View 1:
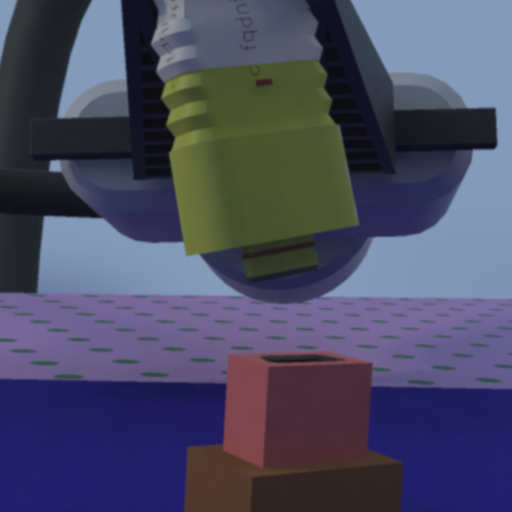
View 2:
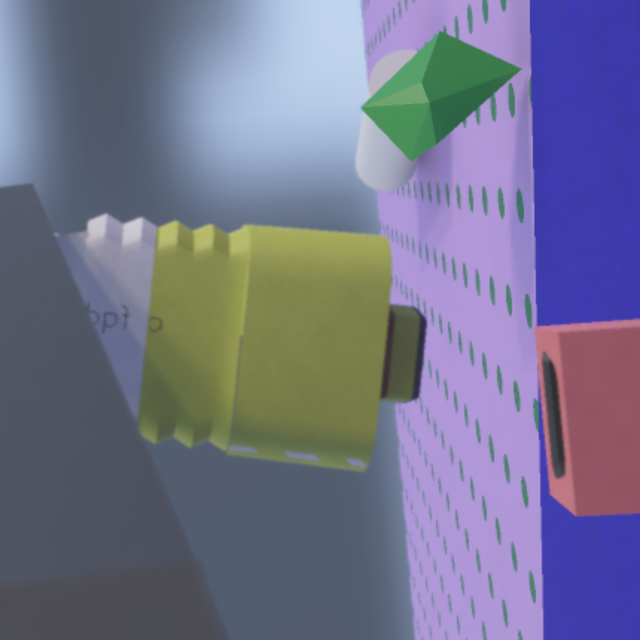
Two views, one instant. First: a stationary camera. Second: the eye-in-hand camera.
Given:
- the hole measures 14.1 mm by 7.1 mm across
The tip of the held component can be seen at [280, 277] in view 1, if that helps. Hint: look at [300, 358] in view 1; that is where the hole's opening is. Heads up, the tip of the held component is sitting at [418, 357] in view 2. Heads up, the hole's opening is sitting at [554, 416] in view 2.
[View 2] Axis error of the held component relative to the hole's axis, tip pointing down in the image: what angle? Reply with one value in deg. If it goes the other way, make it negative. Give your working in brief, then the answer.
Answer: Tip at [418, 357]
30 mm back along its center line: [180, 332]
If it were straight, that would be at [180, 373]
The difference has a component of 39.1 px up in the image
At about 7.85 px/mm, that's 39.1 / 7.85 = 5.0 mm
Its rear end leans asin(5.0 / 30) = 10° that way, so its tip points down in the image
Answer: +10
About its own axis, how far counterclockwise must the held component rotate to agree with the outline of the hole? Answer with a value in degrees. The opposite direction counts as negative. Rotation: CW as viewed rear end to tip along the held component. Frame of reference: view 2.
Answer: +2
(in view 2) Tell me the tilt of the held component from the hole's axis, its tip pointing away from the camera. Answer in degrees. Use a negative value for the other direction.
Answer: +10
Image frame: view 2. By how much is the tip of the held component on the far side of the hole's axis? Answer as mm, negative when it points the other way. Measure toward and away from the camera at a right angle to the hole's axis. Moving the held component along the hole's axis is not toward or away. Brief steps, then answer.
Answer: View 2: tip at [418, 357], hole at [554, 416]
View 1: tip at [280, 277], hole at [300, 358]
Let g be the gap along the axis, d the offset away from view 2's camera, and s the offset downward in view 2
s ≈ -8.3 mm
In view 2 it looks 15.0 mm out along the axis: 0.98 g + 0.19 d = 15.0
In view 1 it looks -4.1 mm across the axis (right is positive): 0.61 d + 0.79 s = -4.1
Solving: g = 14.5 mm, d = 4.0 mm
Answer: +4.0
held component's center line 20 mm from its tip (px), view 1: [259, 158]
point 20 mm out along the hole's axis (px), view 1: [307, 243]
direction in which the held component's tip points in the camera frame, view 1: [0.18, 0.98, 0.04]
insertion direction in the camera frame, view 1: [-0.06, 1.00, 0.06]
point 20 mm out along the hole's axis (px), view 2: [382, 427]
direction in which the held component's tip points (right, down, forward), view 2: [0.99, 0.10, -0.02]
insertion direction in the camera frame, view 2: [0.98, -0.09, -0.17]
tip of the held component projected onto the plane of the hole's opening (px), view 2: [539, 348]
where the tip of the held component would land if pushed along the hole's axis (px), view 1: [275, 364]
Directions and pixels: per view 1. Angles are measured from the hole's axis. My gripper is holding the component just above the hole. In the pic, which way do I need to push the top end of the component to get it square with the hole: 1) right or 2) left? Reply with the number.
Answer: 1
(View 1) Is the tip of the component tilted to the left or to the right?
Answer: The tip is tilted to the right.
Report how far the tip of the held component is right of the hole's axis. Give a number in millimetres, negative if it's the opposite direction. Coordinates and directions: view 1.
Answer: -4.1
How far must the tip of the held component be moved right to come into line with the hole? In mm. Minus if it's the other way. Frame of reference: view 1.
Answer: +4.1
